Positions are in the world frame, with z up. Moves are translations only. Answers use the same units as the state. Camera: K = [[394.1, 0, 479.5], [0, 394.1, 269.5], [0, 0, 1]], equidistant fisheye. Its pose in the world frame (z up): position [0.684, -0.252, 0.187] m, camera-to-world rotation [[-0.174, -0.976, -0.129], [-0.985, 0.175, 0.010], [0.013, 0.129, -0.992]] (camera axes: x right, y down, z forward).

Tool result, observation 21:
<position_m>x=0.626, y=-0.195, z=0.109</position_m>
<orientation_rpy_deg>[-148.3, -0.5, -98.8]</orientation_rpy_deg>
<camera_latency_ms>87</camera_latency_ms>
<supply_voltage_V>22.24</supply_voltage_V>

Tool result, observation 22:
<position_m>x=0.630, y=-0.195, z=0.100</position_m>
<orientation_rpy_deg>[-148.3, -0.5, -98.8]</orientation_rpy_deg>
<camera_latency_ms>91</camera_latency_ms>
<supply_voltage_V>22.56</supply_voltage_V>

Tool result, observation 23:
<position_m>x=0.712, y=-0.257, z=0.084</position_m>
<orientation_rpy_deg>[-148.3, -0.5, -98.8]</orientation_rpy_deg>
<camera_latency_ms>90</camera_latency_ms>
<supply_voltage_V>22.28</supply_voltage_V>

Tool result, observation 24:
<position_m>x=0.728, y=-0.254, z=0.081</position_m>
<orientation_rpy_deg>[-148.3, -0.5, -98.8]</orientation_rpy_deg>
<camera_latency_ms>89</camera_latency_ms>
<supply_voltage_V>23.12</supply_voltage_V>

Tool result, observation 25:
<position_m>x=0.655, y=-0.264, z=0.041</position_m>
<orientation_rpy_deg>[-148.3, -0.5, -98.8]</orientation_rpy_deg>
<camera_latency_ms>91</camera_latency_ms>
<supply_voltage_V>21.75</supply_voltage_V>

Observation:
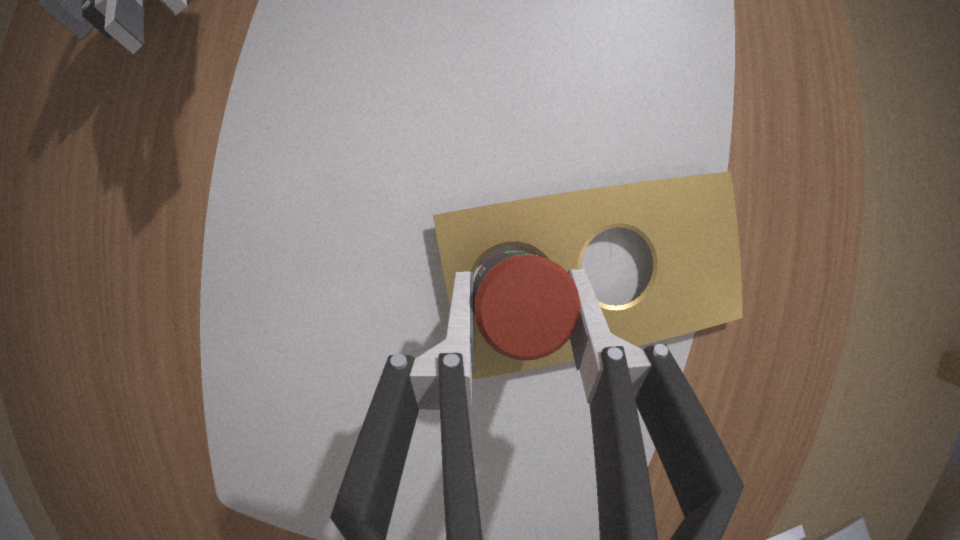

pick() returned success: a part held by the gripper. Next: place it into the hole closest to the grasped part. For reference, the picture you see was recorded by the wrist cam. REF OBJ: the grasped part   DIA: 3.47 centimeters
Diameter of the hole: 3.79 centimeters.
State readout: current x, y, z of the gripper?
x=0.655, y=-0.264, z=0.041
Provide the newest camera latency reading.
91 ms
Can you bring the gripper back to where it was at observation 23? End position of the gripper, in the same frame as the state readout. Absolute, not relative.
x=0.712, y=-0.257, z=0.084
